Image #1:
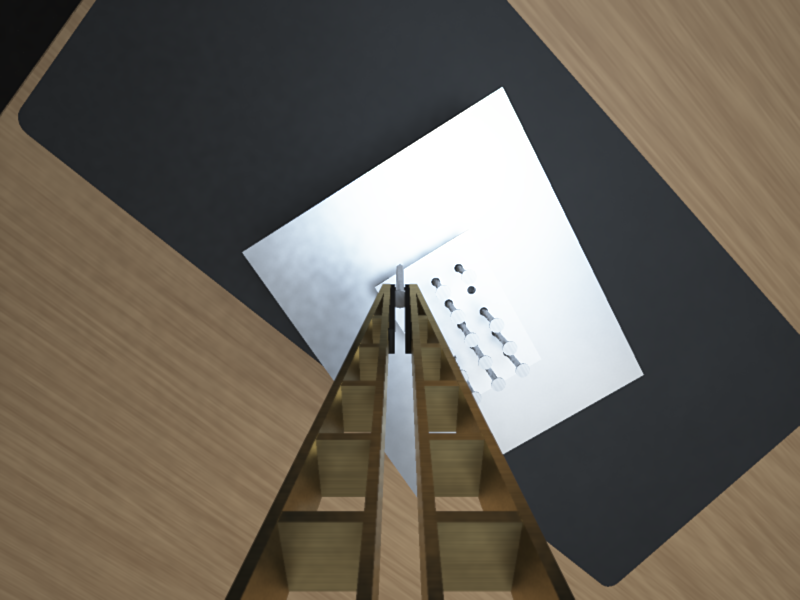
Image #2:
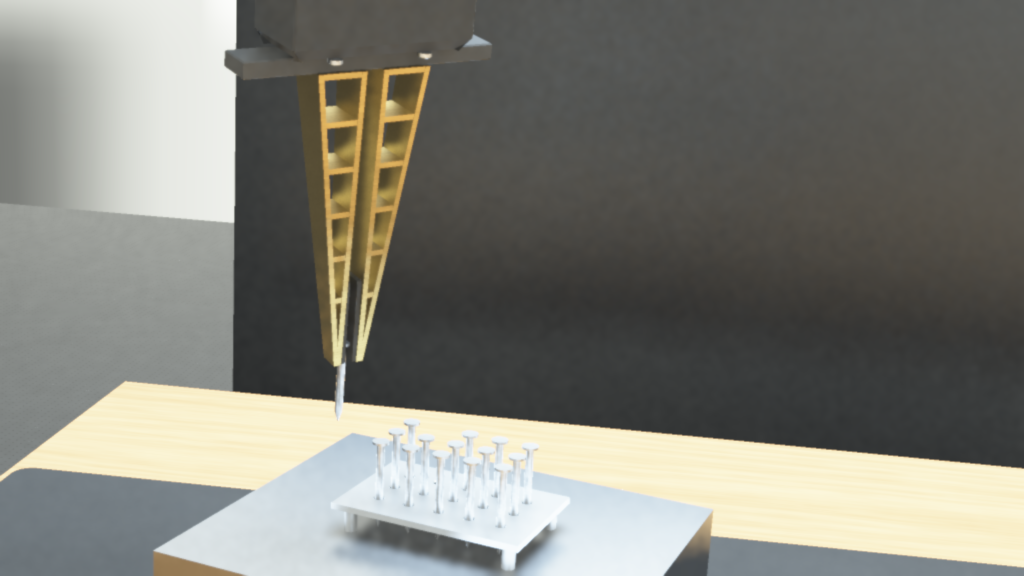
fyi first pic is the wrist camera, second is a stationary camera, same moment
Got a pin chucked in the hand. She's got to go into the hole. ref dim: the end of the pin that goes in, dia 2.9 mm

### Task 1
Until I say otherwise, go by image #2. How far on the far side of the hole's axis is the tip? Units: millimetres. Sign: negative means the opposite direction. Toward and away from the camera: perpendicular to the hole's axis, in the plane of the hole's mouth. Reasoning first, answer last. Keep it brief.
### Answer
Image #2: tip at x=337, y=420, hole at x=438, y=482
Image #1: tip at x=400, y=264, hole at x=471, y=290
Let g be the gap along the axis, d the offset away from image #2's camera, and s the offset to the right in image #2
s ≈ -39.6 mm
In image #2 it looks 21.9 mm out along the axis: 0.93 g + 0.38 d + 0.01 s = 21.9
In image #1 it looks 12.7 mm across the axis (down is positive): -0.98 d - 0.22 s = 12.7
Solving: g = 25.6 mm, d = -4.1 mm
=> -4.1

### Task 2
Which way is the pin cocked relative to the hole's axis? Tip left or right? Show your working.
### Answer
Tip at x=337, y=420
20 mm back along its center line: x=340, y=374
If it were straight, that would be at x=339, y=370
The difference has a component of 2.2 px right
At about 2.67 px/mm, that's 2.2 / 2.67 = 0.8 mm
Its back end leans asin(0.8 / 20) = 2° that way, so its tip points left
=> Left

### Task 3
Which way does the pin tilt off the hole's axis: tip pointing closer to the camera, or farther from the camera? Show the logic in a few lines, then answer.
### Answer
Tip at x=337, y=420
20 mm back along its center line: x=340, y=374
If it were straight, that would be at x=339, y=370
The difference has a component of 3.1 px closer to the camera
At about 0.82 px/mm, that's 3.1 / 0.82 = 3.8 mm
Its back end leans asin(3.8 / 20) = 11° that way, so its tip points farther from the camera
=> Farther

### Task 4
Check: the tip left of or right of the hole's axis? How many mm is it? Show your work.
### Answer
Tip at x=337, y=420, hole at x=438, y=482
Gap along the axis ≈ 25.9 mm
Pushed straight in, it lands at x=335, y=483
Its miss has a component of 102.2 px left
Scale that way ≈ 2.58 px/mm
Offset = 102.2 / 2.58 = 39.6 mm
=> Left, 39.6 mm
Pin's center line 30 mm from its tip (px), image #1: x=400, y=294
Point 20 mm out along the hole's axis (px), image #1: x=481, y=300
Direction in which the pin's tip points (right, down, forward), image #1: [0.00, -0.42, 0.91]
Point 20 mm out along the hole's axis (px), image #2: x=440, y=434
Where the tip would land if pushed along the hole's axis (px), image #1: x=396, y=255

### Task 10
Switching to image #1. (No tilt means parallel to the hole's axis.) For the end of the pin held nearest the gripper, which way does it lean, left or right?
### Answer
left

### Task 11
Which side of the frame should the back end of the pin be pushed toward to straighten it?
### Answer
Right
